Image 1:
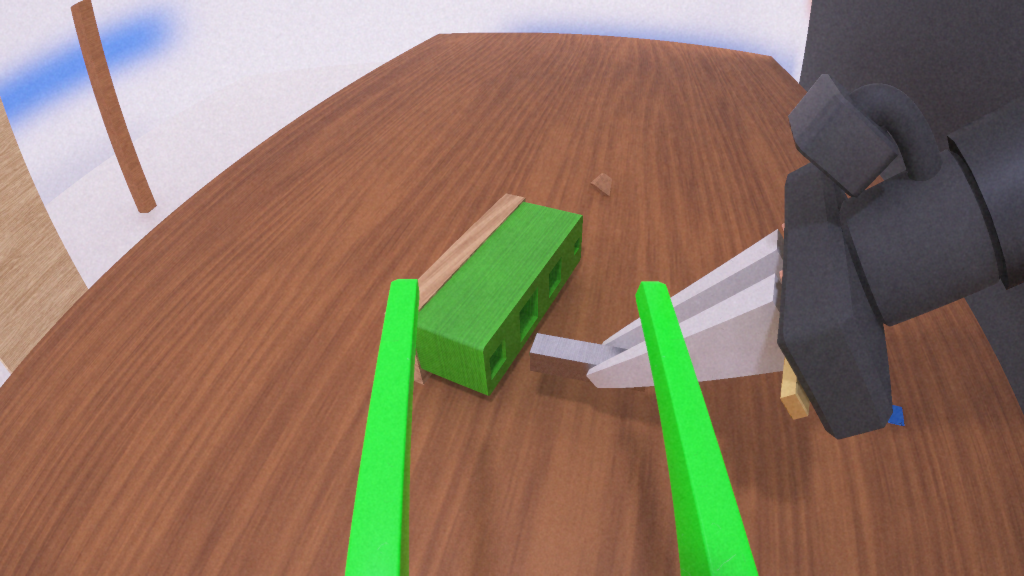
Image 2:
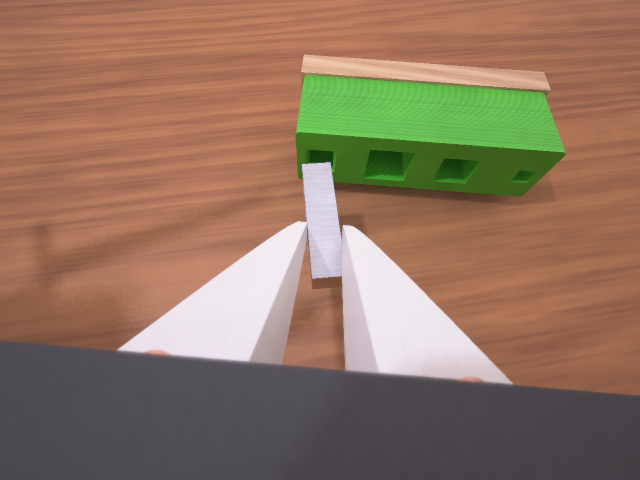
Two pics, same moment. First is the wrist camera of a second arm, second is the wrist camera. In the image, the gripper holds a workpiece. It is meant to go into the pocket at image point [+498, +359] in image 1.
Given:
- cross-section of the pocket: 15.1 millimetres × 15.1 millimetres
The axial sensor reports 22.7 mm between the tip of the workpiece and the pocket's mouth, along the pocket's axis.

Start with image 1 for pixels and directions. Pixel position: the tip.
(533, 351)
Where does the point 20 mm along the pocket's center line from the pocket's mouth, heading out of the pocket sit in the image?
(530, 370)
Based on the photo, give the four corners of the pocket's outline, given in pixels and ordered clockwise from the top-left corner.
(503, 341), (505, 358), (492, 376), (490, 359)
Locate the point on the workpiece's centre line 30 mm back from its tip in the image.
(589, 362)
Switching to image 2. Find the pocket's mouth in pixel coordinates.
(320, 161)
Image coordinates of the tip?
(316, 172)
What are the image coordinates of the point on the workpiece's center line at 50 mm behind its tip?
(326, 260)
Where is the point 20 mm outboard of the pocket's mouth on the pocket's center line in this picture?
(317, 188)
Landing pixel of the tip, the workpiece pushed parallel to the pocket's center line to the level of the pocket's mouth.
(319, 139)
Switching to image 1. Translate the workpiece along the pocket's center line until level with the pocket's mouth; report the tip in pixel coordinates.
(495, 338)
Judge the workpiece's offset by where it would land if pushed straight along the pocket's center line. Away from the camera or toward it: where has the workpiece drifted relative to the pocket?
Toward it
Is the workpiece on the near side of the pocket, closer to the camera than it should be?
Yes
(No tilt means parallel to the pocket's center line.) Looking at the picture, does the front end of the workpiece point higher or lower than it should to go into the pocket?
lower
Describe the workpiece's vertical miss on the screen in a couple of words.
Too far up
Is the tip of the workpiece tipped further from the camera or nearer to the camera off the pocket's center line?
nearer
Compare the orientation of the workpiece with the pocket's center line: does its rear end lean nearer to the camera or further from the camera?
further
